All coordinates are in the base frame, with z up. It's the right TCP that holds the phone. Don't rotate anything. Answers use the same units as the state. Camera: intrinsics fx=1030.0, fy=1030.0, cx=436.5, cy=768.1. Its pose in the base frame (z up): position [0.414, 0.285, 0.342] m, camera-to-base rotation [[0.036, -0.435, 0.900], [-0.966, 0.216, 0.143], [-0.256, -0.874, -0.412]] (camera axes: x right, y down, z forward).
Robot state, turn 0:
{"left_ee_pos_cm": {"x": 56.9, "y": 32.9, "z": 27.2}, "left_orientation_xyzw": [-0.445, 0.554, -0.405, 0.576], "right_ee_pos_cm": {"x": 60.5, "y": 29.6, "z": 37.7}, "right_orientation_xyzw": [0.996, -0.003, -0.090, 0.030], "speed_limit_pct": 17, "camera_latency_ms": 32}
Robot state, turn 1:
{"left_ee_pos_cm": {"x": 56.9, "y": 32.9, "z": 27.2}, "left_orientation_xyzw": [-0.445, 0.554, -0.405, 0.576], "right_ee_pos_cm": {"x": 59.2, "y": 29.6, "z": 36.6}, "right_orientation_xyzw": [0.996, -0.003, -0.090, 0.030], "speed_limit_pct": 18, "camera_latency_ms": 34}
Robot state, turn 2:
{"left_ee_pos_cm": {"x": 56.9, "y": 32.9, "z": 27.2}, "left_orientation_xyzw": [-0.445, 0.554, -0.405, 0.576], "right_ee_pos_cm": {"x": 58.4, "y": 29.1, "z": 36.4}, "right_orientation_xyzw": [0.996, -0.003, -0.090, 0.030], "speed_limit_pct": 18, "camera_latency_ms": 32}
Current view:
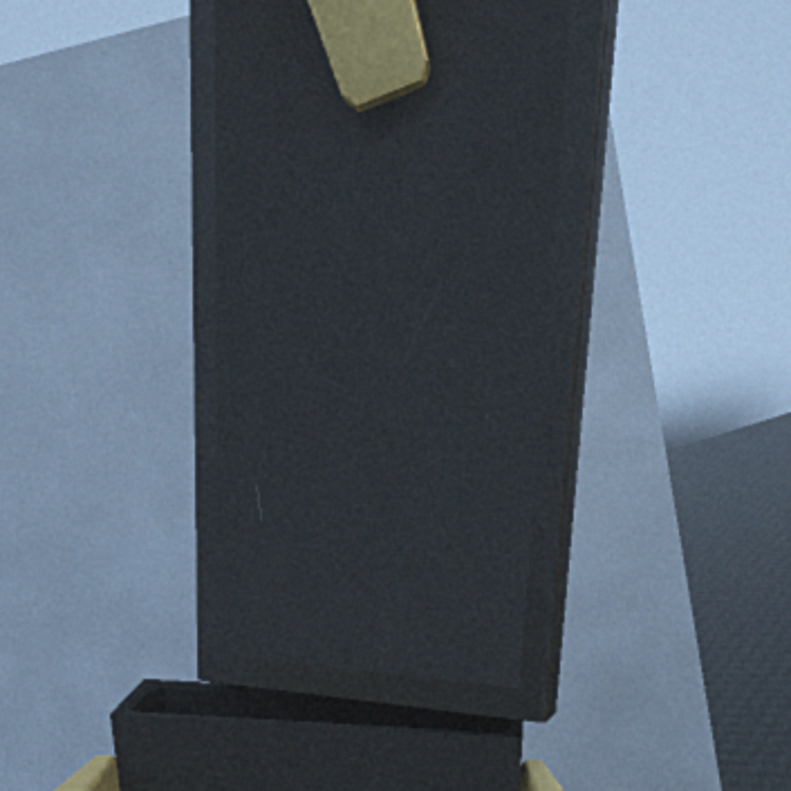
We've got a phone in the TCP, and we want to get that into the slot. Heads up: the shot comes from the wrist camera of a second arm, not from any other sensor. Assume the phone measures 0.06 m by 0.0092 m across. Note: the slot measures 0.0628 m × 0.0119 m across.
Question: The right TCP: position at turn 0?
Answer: {"x": 60.5, "y": 29.6, "z": 37.7}
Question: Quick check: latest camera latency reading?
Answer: 32 ms
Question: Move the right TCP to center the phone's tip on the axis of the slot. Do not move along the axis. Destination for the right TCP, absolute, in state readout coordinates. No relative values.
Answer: {"x": 58.6, "y": 29.9, "z": 36.6}
